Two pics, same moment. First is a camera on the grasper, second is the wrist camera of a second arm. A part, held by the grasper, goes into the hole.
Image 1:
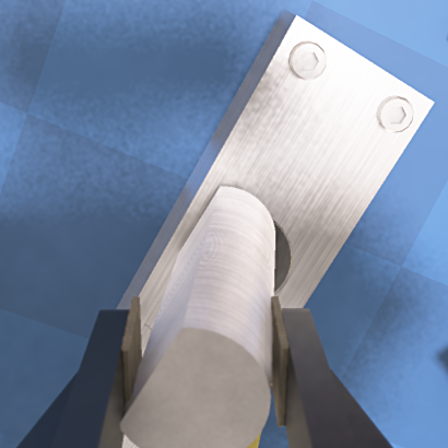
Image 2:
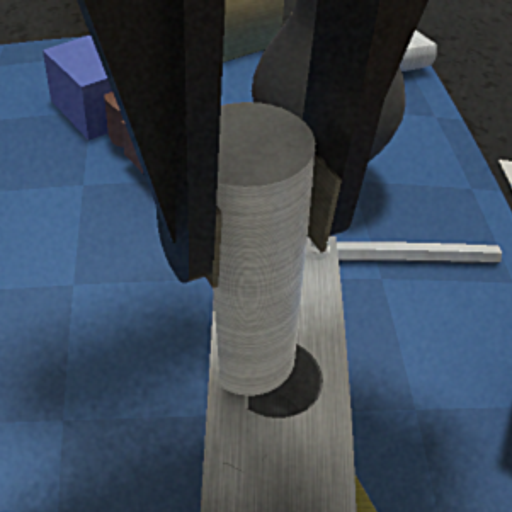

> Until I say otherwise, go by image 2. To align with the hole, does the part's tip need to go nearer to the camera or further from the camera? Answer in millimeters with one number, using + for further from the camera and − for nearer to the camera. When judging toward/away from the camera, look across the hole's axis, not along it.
-2.7
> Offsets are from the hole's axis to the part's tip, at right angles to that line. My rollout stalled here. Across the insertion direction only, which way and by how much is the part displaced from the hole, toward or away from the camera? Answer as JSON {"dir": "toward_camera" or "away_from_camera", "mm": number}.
{"dir": "away_from_camera", "mm": 2.7}
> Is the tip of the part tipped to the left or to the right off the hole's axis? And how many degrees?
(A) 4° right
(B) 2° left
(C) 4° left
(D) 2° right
A
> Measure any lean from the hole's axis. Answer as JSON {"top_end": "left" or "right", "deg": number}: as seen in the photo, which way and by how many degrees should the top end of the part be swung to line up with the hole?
{"top_end": "right", "deg": 4}
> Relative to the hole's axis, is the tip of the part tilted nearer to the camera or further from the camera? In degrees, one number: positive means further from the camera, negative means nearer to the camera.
+4
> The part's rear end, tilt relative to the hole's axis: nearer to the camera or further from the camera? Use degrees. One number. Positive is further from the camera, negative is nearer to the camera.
-4
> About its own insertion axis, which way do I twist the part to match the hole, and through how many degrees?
Counterclockwise, through 2 degrees.
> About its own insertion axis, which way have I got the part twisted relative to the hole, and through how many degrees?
Clockwise, through 2 degrees.
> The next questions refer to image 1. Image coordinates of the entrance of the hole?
(241, 260)
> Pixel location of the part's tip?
(224, 235)
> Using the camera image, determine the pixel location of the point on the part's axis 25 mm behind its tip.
(213, 288)
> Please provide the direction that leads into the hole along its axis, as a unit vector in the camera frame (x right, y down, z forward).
[-0.11, -0.37, 0.92]
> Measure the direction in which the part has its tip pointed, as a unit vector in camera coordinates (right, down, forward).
[-0.01, -0.39, 0.92]
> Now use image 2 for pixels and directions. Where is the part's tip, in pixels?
(249, 355)
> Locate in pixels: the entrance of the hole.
(275, 376)
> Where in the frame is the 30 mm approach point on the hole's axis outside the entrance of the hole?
(293, 282)
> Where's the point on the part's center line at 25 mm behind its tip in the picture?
(248, 281)
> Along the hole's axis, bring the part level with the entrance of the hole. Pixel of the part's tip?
(248, 361)
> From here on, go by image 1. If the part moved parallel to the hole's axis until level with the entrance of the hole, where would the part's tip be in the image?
(223, 231)
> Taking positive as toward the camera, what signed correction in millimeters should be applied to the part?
-6.2 mm
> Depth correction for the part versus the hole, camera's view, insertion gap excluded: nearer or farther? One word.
farther
